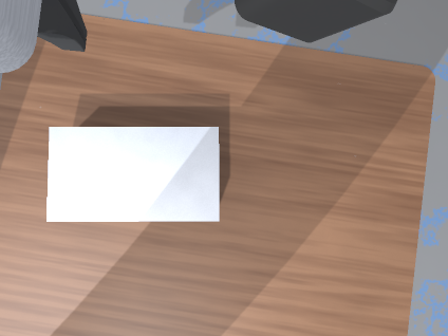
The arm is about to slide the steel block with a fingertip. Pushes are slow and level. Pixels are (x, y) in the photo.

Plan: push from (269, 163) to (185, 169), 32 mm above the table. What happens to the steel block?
It slides along with almost no turn.
